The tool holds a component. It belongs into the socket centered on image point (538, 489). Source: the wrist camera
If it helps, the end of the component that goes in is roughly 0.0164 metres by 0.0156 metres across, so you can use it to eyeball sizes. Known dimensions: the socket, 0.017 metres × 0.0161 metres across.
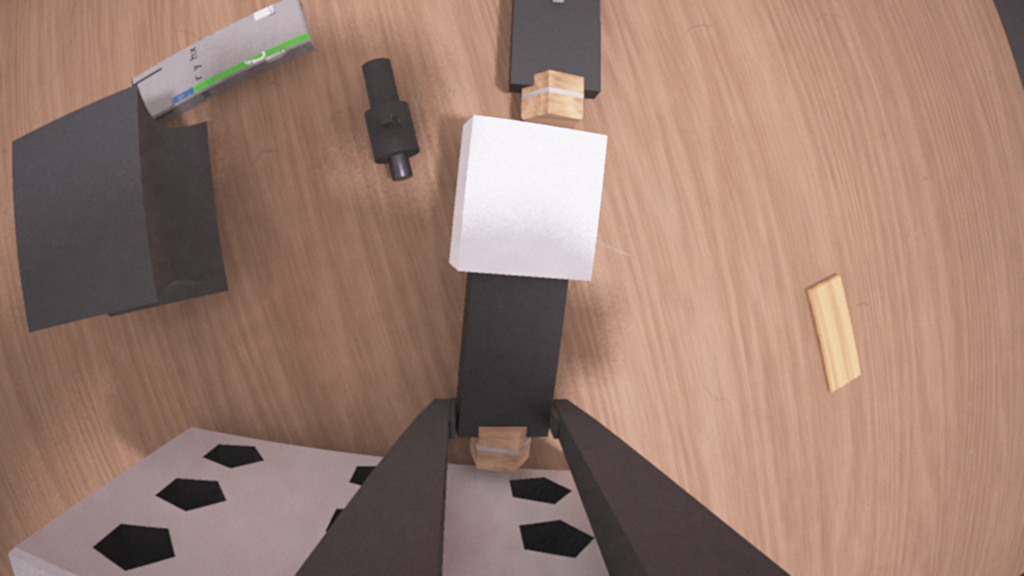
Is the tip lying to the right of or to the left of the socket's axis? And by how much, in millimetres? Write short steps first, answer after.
Tip at [497, 460], socket at [538, 489]
Gap along the axis ≈ 3.3 mm
Pushed straight in, it lands at [496, 470]
Its miss has a component of 43.9 px to the left
Scale that way ≈ 3.78 px/mm
Offset = 43.9 / 3.78 = 11.6 mm
So: 11.6 mm left
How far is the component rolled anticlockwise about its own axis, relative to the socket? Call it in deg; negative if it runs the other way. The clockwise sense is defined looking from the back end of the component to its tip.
+9
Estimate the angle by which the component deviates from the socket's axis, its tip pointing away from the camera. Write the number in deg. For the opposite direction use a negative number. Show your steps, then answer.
If it were straight, the component would be seen about 68° from end-on
It's seen about 63° from end-on
Its back end leans 68 - 63 = 5° nearer to the camera, so its tip points further from the camera
So: +5
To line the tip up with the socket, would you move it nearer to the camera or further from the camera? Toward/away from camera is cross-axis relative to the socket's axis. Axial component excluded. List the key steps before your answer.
Tip at [497, 460], socket at [538, 489]
Gap along the axis ≈ 3.3 mm
Pushed straight in, it lands at [496, 470]
Its miss has a component of 14.0 px further from the camera
Scale that way ≈ 1.49 px/mm
Offset = 14.0 / 1.49 = 9.4 mm
So: Nearer
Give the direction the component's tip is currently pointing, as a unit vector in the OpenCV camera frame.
[-0.10, 0.98, 0.14]
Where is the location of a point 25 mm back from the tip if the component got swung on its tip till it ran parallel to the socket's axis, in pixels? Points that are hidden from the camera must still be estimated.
[506, 371]
